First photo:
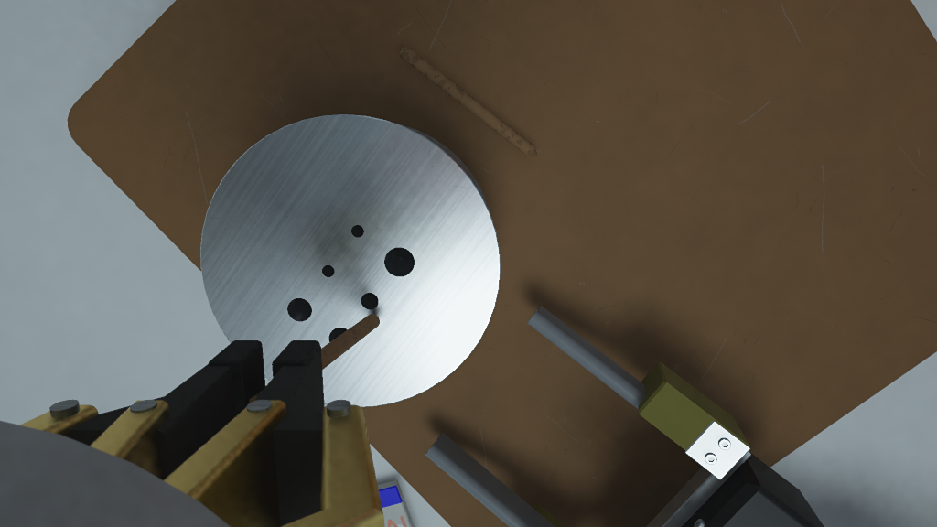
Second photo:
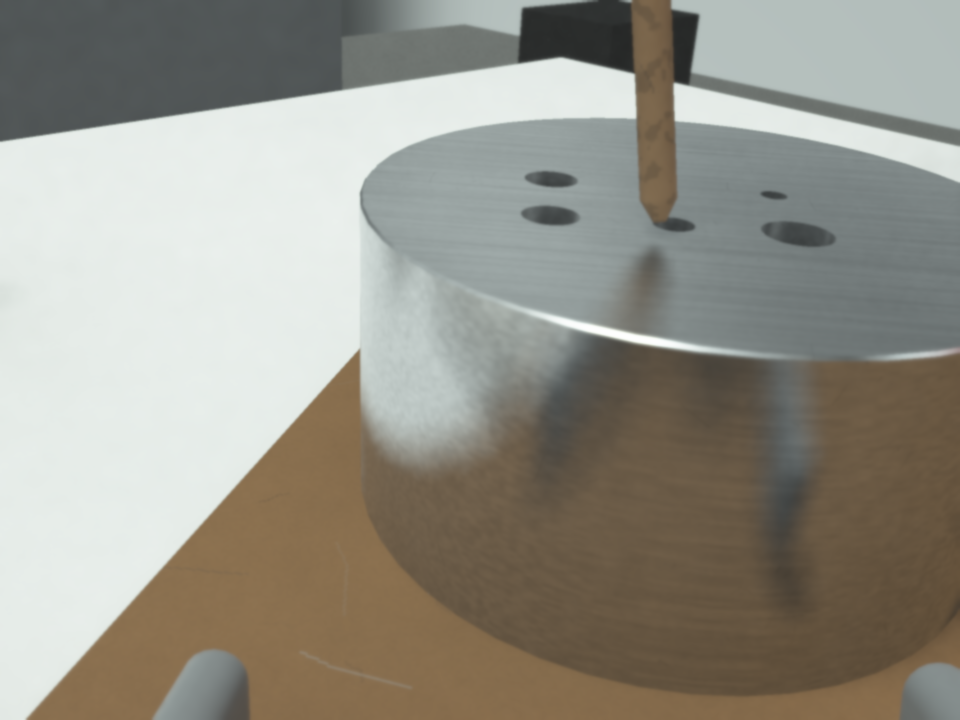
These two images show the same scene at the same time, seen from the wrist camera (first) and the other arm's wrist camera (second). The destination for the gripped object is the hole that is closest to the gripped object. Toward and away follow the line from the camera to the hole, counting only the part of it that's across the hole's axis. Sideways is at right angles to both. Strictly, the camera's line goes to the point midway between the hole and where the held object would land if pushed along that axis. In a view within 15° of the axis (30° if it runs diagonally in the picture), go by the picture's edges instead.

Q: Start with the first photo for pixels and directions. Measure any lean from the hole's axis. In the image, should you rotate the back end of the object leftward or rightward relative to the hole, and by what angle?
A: Rightward, 12°

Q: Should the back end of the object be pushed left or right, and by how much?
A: Right, 12°

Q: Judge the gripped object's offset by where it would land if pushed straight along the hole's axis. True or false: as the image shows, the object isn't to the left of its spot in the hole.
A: True

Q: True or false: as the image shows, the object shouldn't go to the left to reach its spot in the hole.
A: False

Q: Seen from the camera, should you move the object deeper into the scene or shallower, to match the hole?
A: Shallower

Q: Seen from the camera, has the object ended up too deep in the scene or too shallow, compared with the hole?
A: Too deep

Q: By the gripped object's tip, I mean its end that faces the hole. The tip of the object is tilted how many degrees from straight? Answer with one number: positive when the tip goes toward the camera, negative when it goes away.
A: +7°

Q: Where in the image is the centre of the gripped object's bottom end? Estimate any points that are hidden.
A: [376, 318]

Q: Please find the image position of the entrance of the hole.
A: [369, 301]

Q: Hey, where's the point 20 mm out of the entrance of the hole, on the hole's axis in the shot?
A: [359, 317]

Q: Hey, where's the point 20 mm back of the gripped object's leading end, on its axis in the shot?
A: [352, 336]

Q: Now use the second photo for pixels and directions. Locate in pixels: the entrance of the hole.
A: [673, 224]

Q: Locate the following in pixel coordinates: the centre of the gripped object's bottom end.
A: [659, 221]

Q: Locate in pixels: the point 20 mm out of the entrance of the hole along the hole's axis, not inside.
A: [694, 91]

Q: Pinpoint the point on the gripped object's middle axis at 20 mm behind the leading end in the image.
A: [654, 79]

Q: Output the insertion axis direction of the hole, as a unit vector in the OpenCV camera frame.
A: [-0.05, 0.88, 0.46]

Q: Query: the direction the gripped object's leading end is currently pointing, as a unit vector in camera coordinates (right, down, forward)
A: [0.09, 0.96, 0.27]

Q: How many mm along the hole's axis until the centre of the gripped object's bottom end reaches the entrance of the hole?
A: 2.3 mm

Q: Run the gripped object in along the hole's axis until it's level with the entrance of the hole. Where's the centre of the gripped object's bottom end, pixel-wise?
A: [657, 235]

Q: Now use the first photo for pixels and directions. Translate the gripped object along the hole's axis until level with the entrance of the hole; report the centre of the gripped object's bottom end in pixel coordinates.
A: [377, 316]

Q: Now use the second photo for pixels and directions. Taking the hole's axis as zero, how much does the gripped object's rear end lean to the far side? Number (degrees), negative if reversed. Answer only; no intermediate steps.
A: 10

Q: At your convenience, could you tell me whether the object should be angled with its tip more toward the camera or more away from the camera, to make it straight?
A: Away

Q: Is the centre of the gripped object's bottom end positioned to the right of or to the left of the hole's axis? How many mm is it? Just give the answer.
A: 2.2 mm left

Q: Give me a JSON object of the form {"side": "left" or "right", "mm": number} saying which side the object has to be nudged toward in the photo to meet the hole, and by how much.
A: {"side": "right", "mm": 2.2}
